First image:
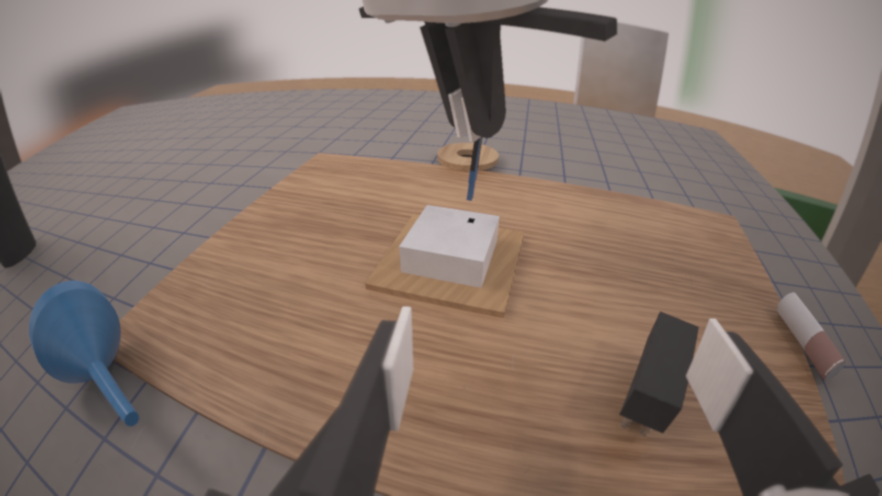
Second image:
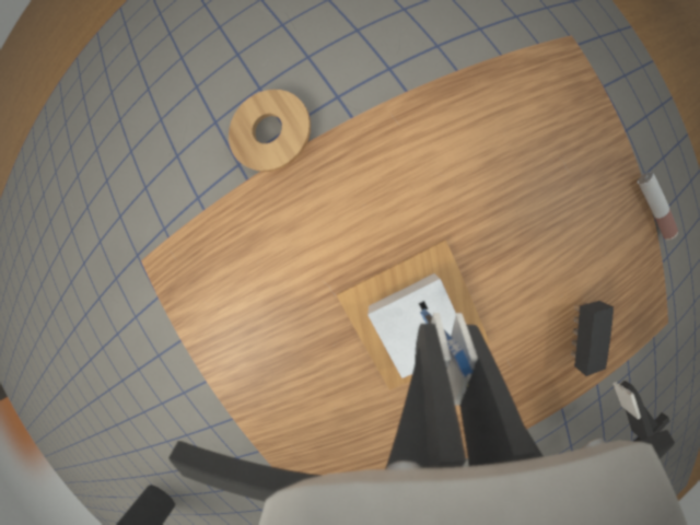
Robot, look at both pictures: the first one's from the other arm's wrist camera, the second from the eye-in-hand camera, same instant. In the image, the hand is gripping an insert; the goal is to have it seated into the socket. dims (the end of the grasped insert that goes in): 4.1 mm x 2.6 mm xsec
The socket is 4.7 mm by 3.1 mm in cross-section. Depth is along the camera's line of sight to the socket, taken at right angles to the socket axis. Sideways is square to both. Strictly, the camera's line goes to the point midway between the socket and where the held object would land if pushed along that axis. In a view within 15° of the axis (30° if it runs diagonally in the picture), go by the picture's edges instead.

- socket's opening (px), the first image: (471, 220)
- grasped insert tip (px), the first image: (469, 199)
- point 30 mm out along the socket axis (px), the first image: (474, 164)
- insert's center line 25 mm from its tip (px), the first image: (476, 149)
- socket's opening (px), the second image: (423, 306)
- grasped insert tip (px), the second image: (424, 314)
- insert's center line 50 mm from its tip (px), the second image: (453, 351)
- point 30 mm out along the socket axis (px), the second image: (434, 328)
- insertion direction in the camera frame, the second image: [0.10, -0.15, 0.98]
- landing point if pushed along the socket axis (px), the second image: (420, 306)
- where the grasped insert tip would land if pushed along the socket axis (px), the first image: (468, 219)

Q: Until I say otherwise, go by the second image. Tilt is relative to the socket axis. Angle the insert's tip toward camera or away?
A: toward

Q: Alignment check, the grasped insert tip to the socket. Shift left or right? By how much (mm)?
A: right, 1.3 mm

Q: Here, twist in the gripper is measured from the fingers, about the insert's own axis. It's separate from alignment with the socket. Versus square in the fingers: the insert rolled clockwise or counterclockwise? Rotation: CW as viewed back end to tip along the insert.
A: counterclockwise

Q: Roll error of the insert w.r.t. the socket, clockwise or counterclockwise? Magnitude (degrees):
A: Hard to tell from this view: somewhere between 27° clockwise and 5° counterclockwise. I'd look again from closer, or from another side.

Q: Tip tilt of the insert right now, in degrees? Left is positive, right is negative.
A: +4°

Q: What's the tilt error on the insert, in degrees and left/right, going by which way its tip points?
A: 4° left

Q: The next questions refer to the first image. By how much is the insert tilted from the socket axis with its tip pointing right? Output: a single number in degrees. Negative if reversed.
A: -5

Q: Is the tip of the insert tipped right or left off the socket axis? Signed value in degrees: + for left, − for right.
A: 5
